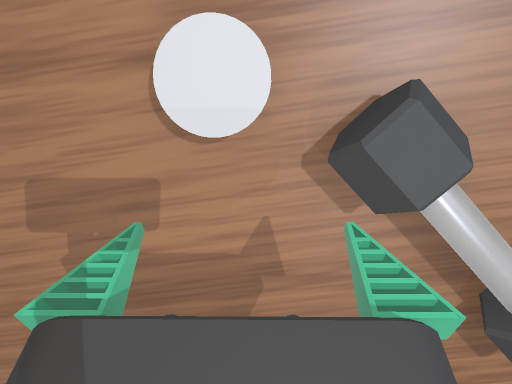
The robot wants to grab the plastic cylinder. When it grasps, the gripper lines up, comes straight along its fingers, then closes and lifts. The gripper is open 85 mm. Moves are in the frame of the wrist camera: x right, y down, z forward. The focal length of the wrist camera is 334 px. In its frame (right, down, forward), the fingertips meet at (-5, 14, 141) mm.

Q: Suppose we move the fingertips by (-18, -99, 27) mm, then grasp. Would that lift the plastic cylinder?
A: No.
